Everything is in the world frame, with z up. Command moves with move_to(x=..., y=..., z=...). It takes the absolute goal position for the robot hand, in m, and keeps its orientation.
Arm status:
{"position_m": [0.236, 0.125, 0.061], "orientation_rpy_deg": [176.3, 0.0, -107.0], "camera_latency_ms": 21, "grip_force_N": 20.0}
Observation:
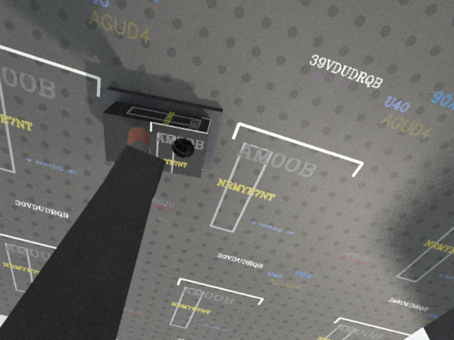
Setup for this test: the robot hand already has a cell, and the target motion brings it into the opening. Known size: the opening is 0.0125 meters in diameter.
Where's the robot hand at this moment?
[0.236, 0.125, 0.061]
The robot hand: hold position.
move_to(x=0.236, y=0.125, z=0.061)
